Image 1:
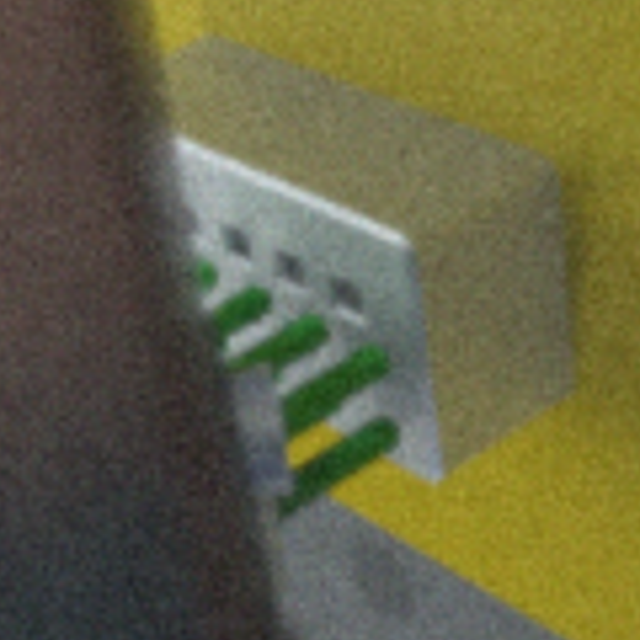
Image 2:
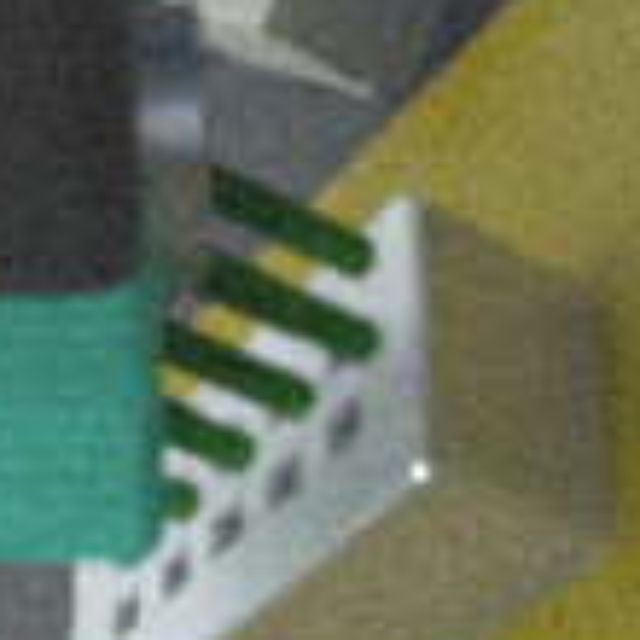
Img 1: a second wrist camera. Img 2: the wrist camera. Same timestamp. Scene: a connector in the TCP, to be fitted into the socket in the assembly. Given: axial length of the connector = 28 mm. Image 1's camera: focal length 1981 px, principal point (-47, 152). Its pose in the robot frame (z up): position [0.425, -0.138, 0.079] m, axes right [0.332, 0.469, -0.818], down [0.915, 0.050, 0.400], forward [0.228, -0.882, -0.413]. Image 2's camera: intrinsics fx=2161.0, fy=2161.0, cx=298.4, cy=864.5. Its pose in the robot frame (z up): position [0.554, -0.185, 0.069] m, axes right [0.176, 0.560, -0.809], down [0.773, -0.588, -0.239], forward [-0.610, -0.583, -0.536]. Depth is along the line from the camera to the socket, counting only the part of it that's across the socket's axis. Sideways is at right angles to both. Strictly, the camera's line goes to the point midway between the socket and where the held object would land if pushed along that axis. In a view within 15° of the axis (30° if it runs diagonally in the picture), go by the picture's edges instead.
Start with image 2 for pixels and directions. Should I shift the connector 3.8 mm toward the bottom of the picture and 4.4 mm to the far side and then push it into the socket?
Yes. It's already straight, so go ahead.
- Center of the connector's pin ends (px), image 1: (269, 332)
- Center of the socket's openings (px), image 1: (241, 278)
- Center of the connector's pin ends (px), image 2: (246, 415)
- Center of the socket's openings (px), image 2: (227, 486)
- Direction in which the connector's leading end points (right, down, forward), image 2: [0.81, 0.24, 0.54]
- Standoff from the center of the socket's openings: 2.8 mm
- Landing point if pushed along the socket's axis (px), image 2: (290, 434)
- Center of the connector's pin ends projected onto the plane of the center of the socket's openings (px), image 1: (302, 312)
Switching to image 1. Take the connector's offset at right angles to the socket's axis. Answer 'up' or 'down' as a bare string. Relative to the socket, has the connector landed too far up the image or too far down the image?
down
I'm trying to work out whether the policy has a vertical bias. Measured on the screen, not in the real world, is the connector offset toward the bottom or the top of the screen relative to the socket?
Bottom
